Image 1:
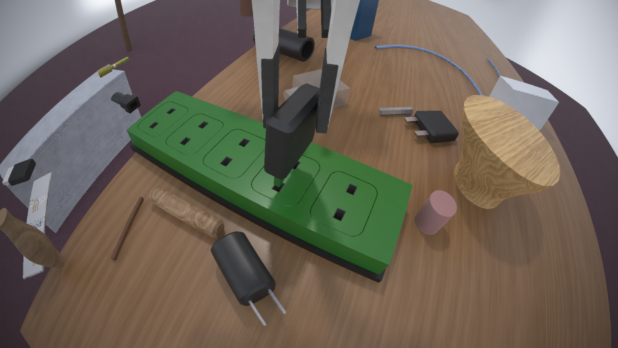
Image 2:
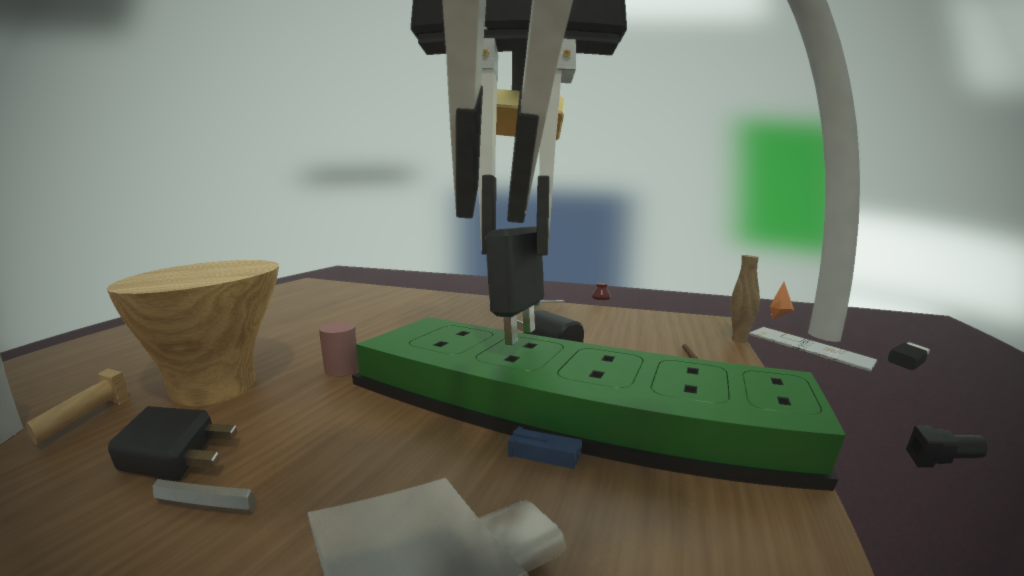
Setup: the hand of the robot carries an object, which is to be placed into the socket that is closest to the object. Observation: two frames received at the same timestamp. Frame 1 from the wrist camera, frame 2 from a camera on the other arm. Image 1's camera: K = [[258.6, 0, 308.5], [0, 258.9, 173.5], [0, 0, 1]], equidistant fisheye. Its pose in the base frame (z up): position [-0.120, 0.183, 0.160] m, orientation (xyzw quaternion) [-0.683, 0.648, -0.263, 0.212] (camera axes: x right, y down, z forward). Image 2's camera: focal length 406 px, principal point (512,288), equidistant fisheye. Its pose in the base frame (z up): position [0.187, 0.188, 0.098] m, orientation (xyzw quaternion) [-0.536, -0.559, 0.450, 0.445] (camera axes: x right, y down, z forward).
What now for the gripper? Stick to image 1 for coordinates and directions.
Tilt the object's top 4 degrees left and 2 degrees to the far side, pivoting on its tip. Shift the object 2.5 mm to the far side. Then guide it straight in.
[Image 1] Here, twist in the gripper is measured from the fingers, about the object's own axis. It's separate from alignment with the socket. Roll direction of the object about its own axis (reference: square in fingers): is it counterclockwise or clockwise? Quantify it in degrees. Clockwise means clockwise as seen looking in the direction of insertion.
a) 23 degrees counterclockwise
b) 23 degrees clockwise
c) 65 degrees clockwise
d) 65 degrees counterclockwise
b
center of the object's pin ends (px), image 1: (287,170)
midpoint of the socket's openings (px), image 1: (286,174)
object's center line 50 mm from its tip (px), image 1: (296,110)
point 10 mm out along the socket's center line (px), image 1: (286,165)
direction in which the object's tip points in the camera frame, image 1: [-0.16, 0.60, 0.79]
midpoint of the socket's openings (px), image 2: (521,351)
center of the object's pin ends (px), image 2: (520,337)
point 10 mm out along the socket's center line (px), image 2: (521,333)
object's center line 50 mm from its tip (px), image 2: (515,240)
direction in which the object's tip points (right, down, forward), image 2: [0.06, 0.98, 0.16]
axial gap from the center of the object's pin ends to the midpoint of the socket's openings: 7.1 mm
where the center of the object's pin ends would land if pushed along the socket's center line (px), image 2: (520,350)
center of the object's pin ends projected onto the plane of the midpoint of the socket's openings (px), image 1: (287,177)
